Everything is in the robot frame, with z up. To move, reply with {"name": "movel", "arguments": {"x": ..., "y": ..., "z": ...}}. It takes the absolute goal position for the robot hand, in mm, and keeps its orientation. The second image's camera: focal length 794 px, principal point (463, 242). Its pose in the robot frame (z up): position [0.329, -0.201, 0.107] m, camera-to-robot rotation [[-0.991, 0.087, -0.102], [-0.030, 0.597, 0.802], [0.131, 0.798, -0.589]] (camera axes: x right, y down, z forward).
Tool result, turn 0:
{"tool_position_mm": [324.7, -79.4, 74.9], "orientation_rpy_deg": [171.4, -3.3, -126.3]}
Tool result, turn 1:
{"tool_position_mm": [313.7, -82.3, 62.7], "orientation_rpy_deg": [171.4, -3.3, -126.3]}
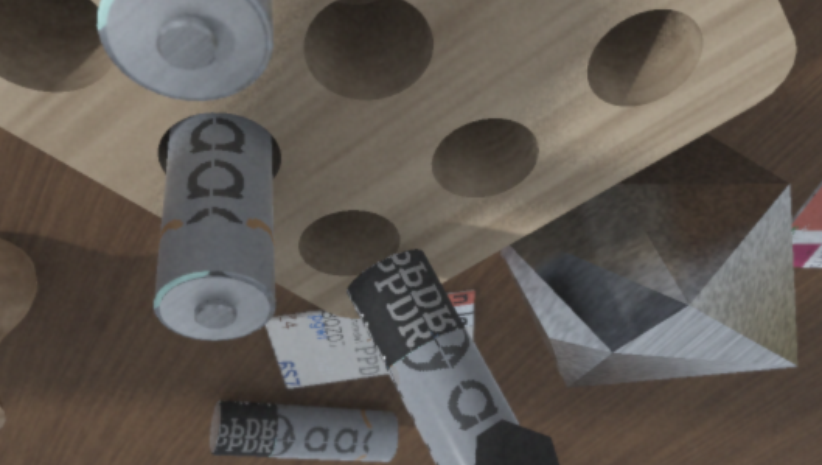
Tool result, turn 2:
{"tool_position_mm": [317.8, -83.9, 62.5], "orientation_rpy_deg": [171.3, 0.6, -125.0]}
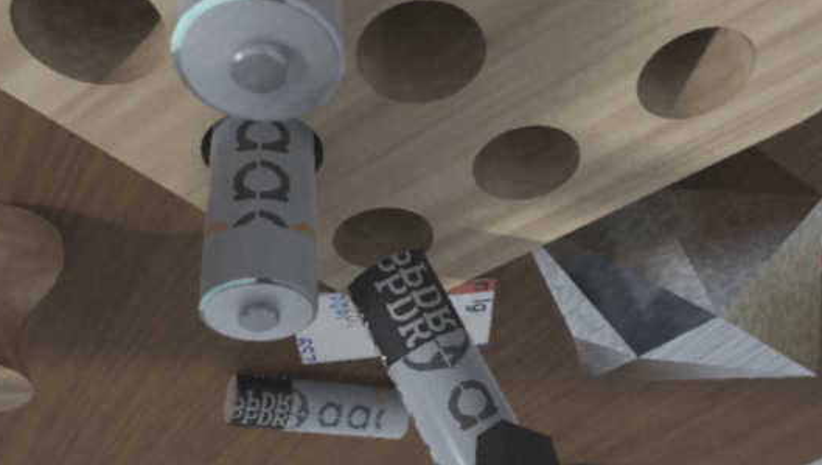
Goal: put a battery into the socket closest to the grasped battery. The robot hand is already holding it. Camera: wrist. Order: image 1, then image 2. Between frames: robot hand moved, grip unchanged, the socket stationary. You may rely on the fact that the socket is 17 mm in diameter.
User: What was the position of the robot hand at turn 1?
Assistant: [313.7, -82.3, 62.7]

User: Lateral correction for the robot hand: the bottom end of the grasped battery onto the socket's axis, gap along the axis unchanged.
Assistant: {"name": "movel", "arguments": {"x": 317.5, "y": -85.3, "z": 62.5}}
